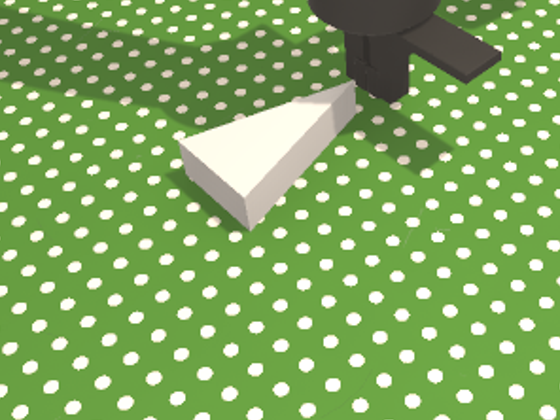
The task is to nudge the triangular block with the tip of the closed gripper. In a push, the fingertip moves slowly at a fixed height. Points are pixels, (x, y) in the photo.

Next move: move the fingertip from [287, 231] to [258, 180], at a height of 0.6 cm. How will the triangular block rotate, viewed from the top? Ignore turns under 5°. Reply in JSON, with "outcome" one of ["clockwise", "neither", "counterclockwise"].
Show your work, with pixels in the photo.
In the photo, it goes mostly up.
The center of mass is at [263, 154]. Projected to the push's height, it's at [265, 162].
The push's line passes left of the center of mass.
Pushing up, left of the center of mass, turns it clockwise.
Answer: {"outcome": "clockwise"}
